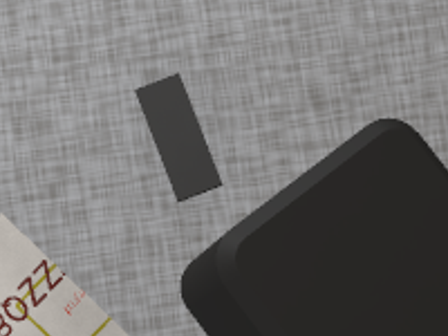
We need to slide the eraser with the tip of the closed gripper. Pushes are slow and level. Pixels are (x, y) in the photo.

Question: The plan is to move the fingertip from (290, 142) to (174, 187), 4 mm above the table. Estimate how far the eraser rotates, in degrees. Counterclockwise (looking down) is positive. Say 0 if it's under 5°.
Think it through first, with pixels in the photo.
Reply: In the photo, it goes mostly left.
The center of mass is at (178, 138).
The push's line passes below the center of mass.
Pushing left, below the center of mass, turns it clockwise.
Answer: -49
